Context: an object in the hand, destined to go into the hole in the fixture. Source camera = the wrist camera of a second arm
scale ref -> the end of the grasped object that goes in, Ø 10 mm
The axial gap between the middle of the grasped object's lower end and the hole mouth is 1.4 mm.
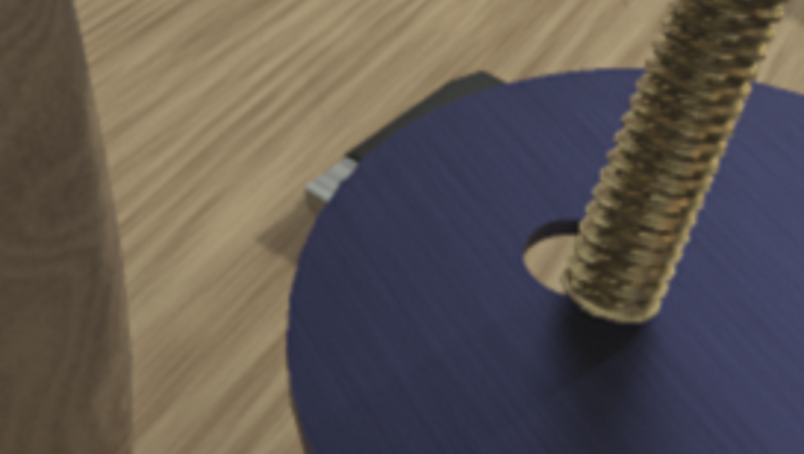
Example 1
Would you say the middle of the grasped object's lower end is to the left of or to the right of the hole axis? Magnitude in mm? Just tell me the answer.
3.5 mm right
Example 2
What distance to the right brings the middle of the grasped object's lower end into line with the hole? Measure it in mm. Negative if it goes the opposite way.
-3.5
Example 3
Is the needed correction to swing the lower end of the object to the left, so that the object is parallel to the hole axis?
No
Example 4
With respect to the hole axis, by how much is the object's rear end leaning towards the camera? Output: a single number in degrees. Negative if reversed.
-14
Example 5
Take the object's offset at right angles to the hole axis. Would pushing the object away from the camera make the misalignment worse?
No
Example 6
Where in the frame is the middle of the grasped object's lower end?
x=607, y=295
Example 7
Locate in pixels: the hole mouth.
x=578, y=256
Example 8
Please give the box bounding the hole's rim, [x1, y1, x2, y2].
[523, 218, 633, 296]
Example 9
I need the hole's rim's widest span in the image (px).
111
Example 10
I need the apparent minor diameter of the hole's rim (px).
76
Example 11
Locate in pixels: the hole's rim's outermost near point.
x=570, y=295
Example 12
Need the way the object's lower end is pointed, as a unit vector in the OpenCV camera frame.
[-0.34, 0.88, 0.34]
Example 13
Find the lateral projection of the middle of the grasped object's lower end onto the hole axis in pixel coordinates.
x=580, y=245
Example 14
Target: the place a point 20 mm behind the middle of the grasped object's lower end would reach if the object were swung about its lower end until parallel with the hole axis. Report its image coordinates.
x=643, y=131
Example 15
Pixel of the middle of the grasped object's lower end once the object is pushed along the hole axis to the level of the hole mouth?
x=605, y=306
